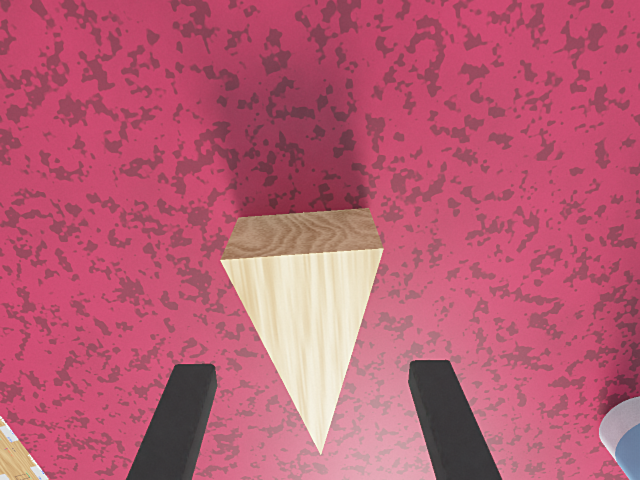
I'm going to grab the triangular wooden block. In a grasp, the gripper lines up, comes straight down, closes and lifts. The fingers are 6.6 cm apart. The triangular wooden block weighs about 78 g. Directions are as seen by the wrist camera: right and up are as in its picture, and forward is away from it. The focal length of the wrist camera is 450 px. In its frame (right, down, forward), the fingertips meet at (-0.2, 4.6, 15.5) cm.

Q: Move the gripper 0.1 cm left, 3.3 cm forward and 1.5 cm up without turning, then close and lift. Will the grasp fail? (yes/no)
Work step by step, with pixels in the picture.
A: Open fingertips: (231, 316) and (389, 314)
Their height above the table: 3.1 cm
Way in: clear.
The fingers overlap it by 1.3 cm from their tips.
Width at the pads: 4.0 cm
Once gripped, the pads press on it about 15° from head-on.
Weight: about 78 g
Center of mass: (309, 301), 0.2 cm horizontally from the middle of where it's gripped
The pads can hold that.
Answer: no

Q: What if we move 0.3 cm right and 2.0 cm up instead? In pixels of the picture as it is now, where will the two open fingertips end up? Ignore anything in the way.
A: (225, 317) and (417, 314)

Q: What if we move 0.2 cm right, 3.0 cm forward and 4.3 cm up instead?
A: (237, 248) and (398, 246)

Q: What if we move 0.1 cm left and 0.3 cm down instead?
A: (213, 385) and (405, 381)

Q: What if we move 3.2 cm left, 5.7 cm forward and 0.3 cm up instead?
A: (176, 332) and (317, 330)
